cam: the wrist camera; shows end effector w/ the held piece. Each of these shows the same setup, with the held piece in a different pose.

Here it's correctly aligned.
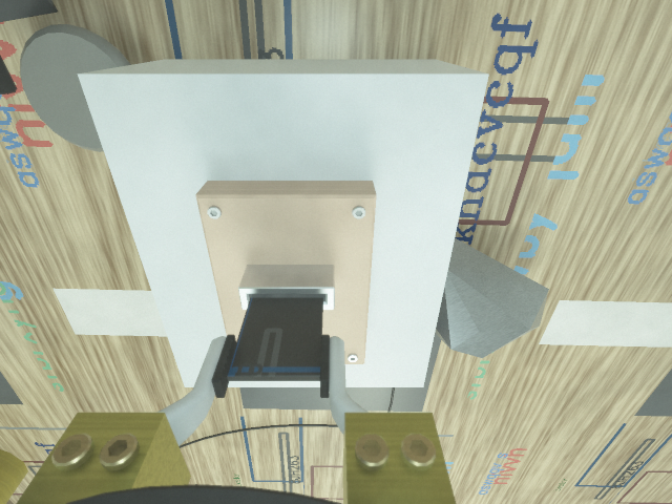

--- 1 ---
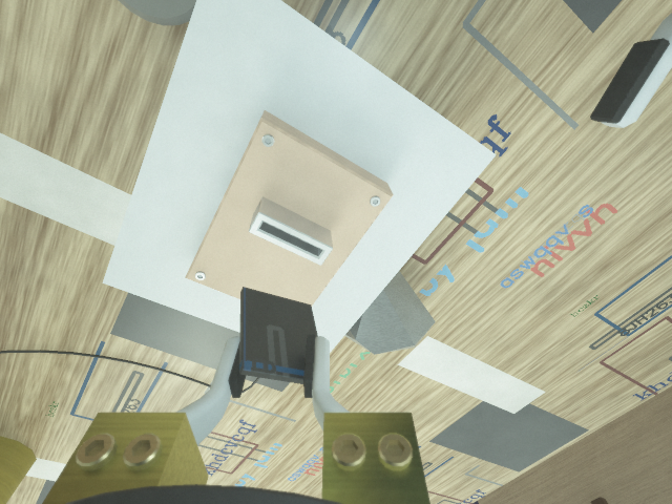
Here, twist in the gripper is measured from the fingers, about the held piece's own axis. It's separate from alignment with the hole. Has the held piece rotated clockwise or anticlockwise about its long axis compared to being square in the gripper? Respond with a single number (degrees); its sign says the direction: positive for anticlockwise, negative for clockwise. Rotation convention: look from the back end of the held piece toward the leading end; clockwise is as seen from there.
-28
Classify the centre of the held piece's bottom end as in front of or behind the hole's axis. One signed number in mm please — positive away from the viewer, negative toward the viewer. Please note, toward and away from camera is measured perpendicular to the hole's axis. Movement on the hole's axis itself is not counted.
7.3
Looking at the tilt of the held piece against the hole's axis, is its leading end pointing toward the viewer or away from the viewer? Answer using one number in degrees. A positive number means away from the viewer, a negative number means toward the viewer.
-1
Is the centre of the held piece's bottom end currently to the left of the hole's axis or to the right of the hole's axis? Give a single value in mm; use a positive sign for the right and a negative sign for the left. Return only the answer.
-3.4
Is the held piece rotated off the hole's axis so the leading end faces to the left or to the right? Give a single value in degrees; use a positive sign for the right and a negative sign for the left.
-8
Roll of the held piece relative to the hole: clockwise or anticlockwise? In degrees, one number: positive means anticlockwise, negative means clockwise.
3
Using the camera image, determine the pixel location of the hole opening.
[291, 240]

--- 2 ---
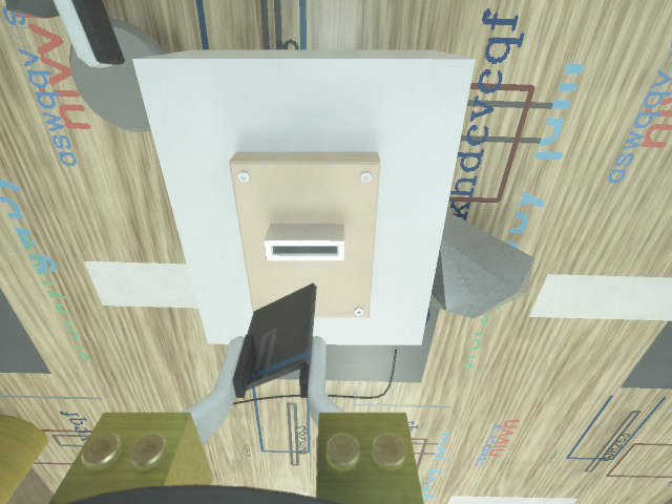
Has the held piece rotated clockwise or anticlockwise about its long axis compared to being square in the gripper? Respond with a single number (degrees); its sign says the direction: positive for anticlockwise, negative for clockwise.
31
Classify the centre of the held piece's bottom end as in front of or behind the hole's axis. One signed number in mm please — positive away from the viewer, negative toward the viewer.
2.7
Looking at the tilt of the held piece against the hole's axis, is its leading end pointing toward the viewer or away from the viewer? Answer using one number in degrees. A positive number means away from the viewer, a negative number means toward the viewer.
0
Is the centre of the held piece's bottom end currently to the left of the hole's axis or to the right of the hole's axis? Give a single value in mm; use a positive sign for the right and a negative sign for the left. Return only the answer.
-4.4
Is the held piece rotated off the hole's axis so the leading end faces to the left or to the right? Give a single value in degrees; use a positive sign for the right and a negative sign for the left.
0
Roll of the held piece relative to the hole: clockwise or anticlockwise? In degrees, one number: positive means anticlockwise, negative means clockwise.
31
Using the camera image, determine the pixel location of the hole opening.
[304, 250]

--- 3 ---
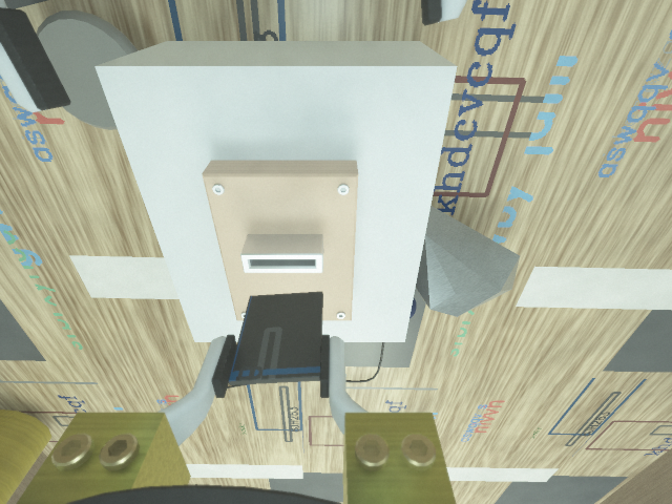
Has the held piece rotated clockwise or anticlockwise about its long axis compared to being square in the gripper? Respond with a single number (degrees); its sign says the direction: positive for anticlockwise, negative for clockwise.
5
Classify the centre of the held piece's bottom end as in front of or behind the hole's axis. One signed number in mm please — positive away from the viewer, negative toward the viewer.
-6.2
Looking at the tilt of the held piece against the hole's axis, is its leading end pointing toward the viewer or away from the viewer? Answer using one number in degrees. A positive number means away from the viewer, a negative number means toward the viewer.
0
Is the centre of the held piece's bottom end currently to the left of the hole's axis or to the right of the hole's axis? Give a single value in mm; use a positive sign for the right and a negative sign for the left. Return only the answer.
3.3
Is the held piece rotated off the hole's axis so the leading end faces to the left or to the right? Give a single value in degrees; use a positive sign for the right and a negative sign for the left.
0
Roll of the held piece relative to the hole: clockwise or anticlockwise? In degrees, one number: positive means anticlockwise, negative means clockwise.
5
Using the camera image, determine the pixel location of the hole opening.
[282, 264]

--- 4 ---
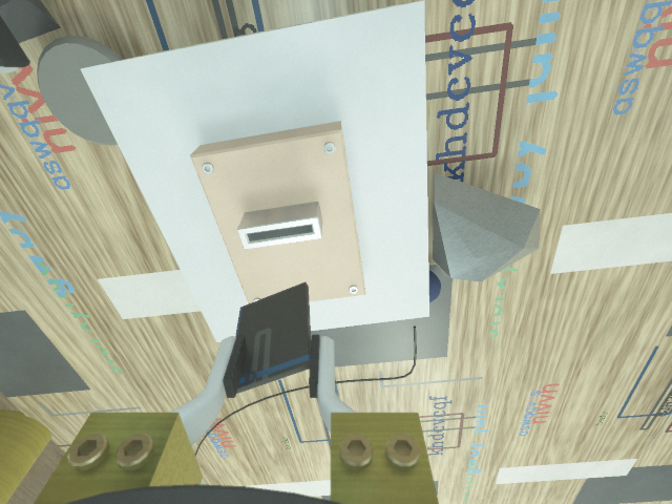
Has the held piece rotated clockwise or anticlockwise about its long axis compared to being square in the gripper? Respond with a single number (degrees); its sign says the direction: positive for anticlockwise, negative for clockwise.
23
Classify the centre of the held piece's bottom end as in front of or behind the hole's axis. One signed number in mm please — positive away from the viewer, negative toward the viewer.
6.5
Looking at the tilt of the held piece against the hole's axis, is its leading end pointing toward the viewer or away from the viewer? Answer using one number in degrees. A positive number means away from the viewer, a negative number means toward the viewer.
-1
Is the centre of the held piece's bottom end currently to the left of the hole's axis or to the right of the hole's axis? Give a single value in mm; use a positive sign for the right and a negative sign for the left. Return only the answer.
2.6
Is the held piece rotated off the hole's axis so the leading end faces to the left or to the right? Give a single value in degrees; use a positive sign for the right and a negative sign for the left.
-5
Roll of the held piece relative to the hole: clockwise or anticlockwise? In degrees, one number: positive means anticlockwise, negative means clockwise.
14
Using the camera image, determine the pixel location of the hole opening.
[279, 234]

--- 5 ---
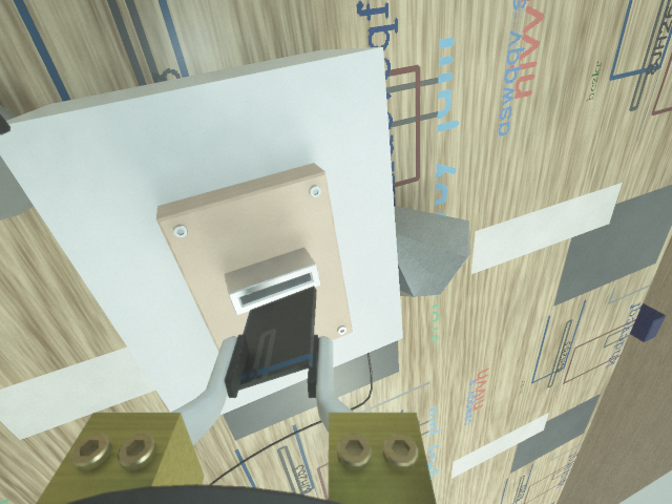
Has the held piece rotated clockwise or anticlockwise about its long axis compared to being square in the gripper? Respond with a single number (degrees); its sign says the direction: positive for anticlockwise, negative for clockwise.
25
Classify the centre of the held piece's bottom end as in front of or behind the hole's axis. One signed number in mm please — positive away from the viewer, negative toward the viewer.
-0.3
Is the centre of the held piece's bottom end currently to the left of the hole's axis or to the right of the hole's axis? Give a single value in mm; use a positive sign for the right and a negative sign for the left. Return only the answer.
0.4
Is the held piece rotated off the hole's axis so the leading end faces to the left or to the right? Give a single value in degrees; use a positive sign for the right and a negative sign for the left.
21
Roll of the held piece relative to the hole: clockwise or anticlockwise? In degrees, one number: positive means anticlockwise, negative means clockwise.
16
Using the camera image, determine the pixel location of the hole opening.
[277, 289]

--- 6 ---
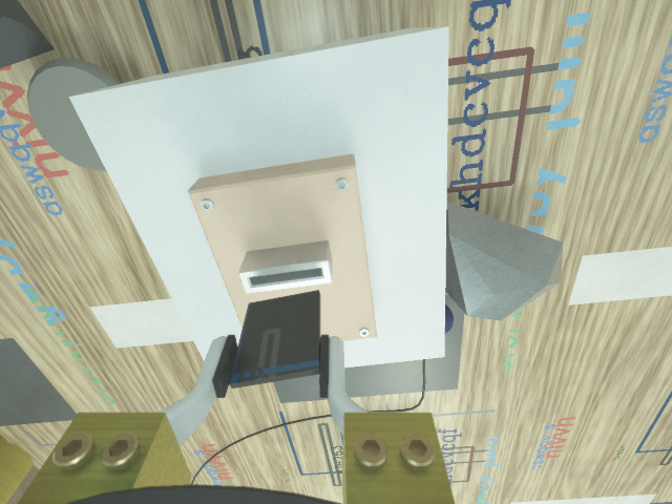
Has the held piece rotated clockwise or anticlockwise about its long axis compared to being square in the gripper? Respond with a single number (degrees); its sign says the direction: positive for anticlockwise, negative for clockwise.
12
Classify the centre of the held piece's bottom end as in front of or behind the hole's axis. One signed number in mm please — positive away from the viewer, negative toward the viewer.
2.4
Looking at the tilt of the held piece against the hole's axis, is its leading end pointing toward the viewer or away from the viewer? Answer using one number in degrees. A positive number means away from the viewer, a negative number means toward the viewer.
-1
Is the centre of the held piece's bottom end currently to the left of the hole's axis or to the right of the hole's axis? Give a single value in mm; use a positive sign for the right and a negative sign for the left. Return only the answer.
0.9
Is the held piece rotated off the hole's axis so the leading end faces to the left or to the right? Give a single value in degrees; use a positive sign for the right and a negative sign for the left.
-2
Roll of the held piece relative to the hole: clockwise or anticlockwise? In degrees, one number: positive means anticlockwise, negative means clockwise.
3
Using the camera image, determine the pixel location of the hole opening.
[285, 277]

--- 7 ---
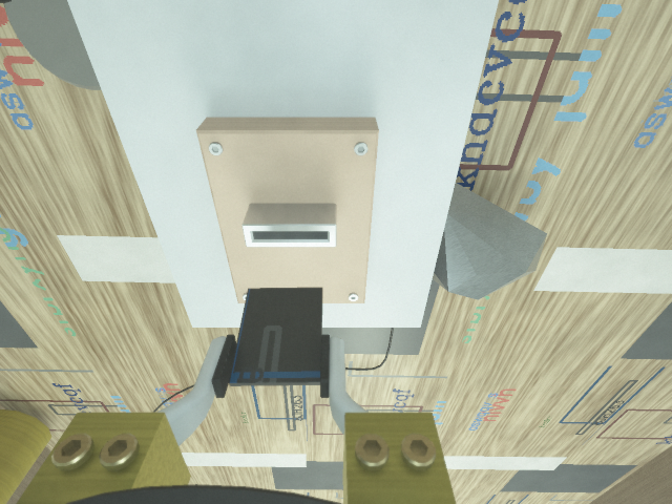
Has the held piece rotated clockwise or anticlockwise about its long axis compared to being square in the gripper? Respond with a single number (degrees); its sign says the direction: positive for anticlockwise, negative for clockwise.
1
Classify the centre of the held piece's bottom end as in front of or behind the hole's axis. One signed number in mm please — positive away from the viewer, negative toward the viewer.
9.7
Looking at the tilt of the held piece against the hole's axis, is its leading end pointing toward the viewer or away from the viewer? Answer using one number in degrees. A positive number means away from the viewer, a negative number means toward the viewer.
-6
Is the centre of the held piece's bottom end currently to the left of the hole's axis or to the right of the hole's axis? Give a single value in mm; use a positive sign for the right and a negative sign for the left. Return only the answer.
1.2
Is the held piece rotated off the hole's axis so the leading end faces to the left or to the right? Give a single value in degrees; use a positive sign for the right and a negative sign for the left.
-1
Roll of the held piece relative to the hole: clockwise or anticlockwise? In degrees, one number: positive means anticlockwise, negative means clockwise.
1
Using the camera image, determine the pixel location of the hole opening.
[290, 236]
